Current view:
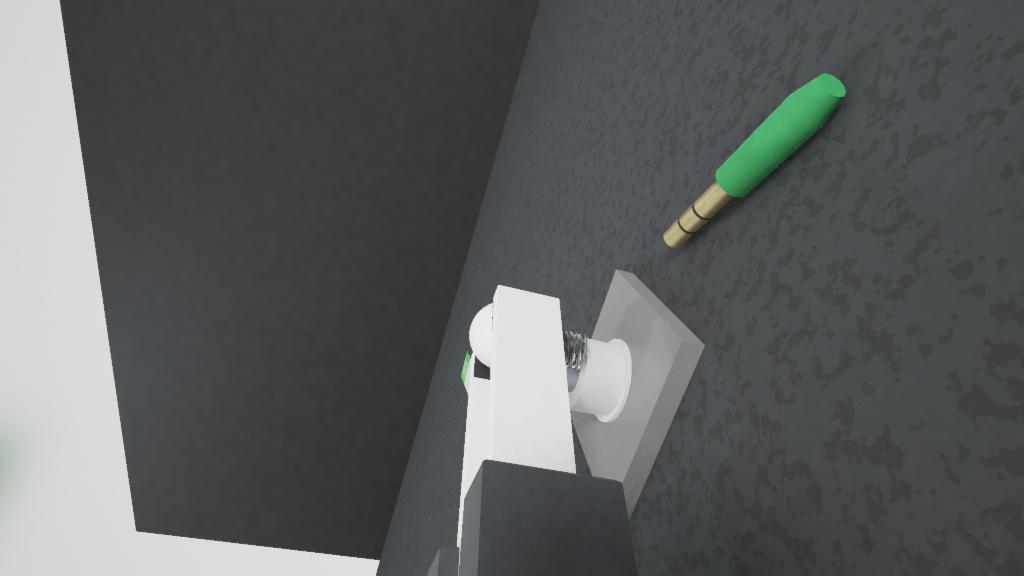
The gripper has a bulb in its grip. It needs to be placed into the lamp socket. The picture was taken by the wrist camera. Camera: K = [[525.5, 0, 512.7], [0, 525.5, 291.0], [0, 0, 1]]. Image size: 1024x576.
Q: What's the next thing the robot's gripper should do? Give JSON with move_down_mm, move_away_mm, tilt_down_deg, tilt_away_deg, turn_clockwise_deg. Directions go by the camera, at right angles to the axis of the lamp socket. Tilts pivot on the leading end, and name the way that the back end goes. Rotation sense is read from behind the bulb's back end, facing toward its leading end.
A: {"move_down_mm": 7.1, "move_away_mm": 9.2, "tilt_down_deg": 0, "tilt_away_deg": 0, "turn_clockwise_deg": 0}
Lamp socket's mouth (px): [572, 372]
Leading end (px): [580, 351]
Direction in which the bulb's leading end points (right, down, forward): [0.96, 0.22, 0.19]
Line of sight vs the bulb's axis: 70 degrees
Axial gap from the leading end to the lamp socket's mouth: 0.0018 m
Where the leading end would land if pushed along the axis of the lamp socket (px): [586, 352]
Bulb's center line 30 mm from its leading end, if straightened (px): [489, 332]
